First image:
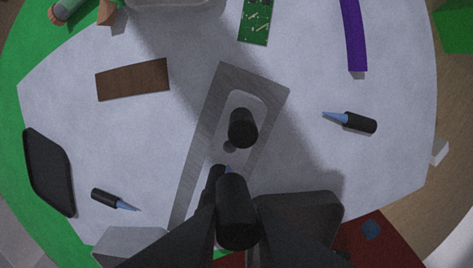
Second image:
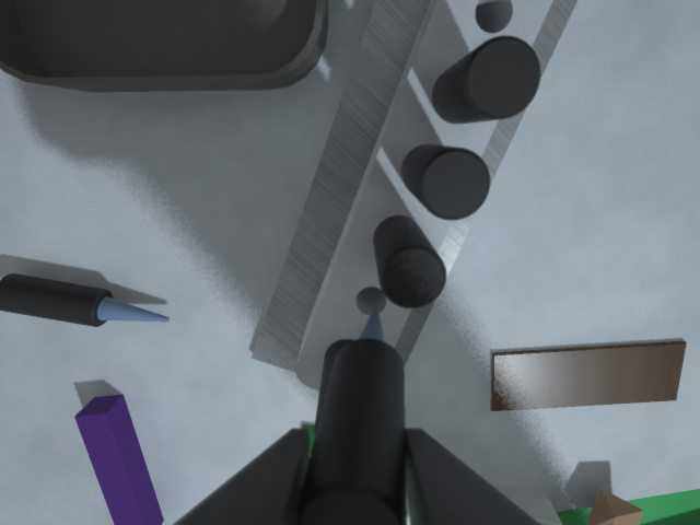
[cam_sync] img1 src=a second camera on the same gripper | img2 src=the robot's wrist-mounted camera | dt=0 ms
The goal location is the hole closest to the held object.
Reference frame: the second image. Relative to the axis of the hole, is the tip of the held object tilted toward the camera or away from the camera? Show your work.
Tip at (375, 312)
50 mm back along its center line: (362, 420)
If it were straight, that would be at (385, 407)
The difference has a component of 12.5 px away from the camera
At about 4.04 px/mm, that's 12.5 / 4.04 = 3.1 mm
Its back end leans asin(3.1 / 50) = 4° that way, so its tip points toward the camera
Answer: toward
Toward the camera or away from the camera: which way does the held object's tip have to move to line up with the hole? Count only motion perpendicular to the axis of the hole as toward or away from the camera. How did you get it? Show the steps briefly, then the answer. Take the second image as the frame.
The second image: tip at (375, 312), hole at (371, 301)
The first image: tip at (228, 165), hole at (229, 146)
Let g be the gap along the axis, d the offset away from the second image's camera, and s the offset to the right in the second image
s ≈ 1.1 mm
In the second image it looks 3.6 mm out along the axis: 0.37 g + 0.93 d - 0.01 s = 3.6
In the first image it looks 14.0 mm out along the axis: 0.36 g - 0.91 d + 0.18 s = 14.0
Solving: g = 24.0 mm, d = -5.7 mm
Answer: away
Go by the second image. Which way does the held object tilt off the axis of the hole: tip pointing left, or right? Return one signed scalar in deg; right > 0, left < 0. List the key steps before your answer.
Tip at (375, 312)
50 mm back along its center line: (362, 420)
If it were straight, that would be at (385, 407)
The difference has a component of 24.2 px left
At about 4.74 px/mm, that's 24.2 / 4.74 = 5.1 mm
Its back end leans asin(5.1 / 50) = 6° that way, so its tip points right
Answer: 6
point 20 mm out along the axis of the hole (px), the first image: (228, 156)
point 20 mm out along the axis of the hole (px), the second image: (373, 323)
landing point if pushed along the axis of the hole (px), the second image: (372, 286)
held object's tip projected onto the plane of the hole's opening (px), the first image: (229, 153)
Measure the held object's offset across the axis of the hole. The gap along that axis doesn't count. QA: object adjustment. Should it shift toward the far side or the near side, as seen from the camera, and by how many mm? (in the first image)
Near side, 5.9 mm
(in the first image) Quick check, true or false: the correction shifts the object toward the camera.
True
